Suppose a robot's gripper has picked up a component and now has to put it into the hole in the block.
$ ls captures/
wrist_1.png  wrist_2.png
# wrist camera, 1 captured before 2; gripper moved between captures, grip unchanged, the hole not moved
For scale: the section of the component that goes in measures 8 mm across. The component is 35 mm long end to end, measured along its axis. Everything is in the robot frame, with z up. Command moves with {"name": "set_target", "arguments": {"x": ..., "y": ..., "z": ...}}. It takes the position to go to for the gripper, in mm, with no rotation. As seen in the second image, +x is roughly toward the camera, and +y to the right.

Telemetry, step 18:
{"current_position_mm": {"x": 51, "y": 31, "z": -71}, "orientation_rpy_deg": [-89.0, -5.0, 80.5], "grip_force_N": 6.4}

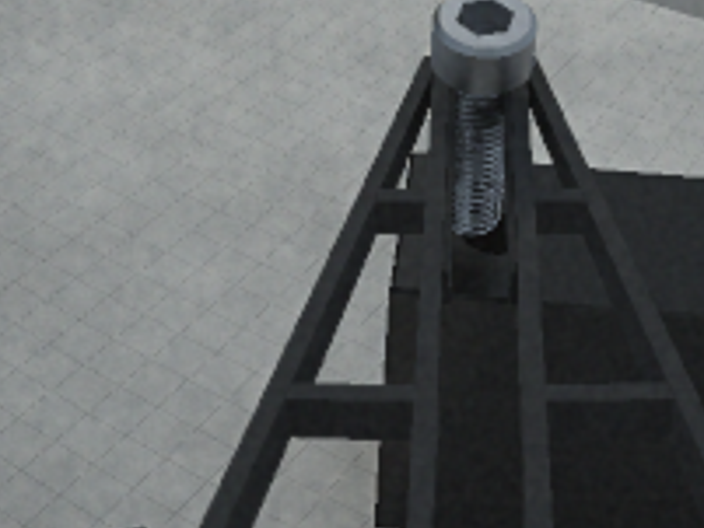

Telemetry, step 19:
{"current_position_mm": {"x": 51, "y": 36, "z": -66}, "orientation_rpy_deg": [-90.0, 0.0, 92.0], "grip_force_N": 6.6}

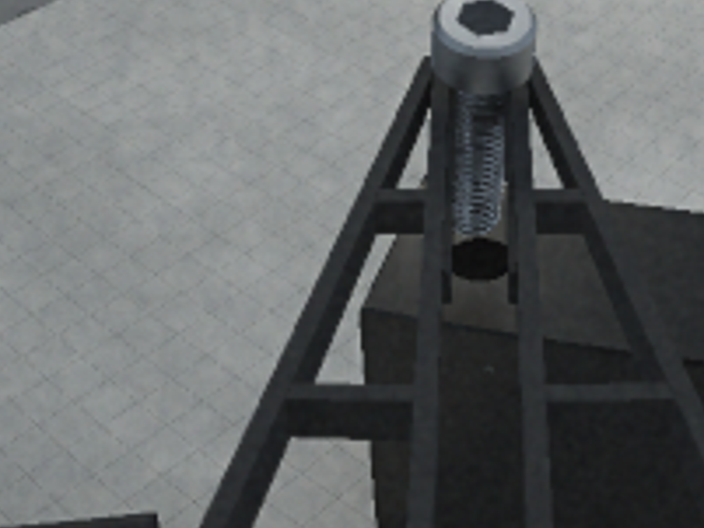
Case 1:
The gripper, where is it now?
{"x": 51, "y": 36, "z": -66}
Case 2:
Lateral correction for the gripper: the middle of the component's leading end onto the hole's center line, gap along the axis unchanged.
{"name": "set_target", "arguments": {"x": 50, "y": 37, "z": -66}}
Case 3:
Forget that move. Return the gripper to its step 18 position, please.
{"name": "set_target", "arguments": {"x": 51, "y": 31, "z": -71}}
